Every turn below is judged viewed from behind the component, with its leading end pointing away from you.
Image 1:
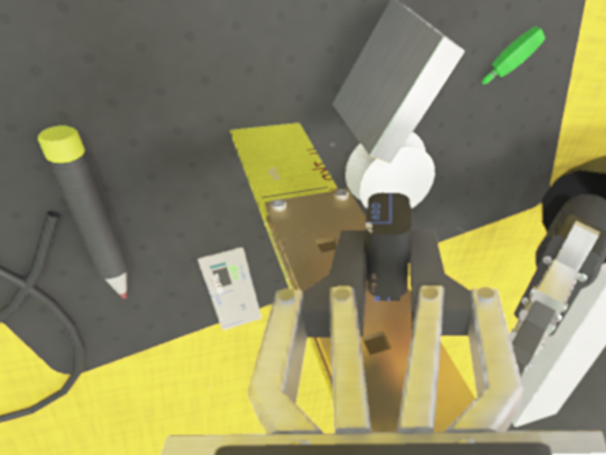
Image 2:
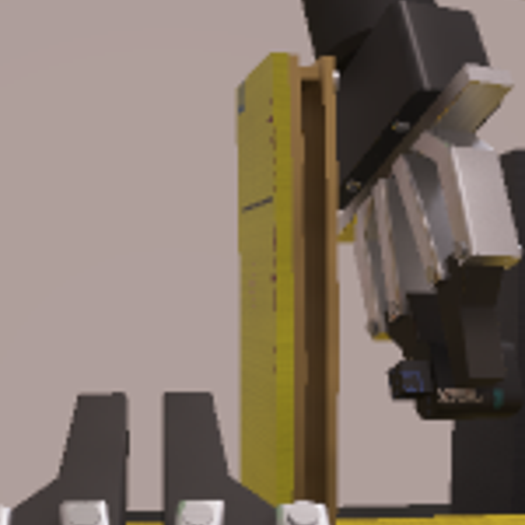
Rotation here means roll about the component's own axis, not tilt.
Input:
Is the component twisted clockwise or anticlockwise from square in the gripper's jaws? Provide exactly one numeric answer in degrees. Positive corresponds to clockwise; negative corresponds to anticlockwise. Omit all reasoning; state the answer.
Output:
0
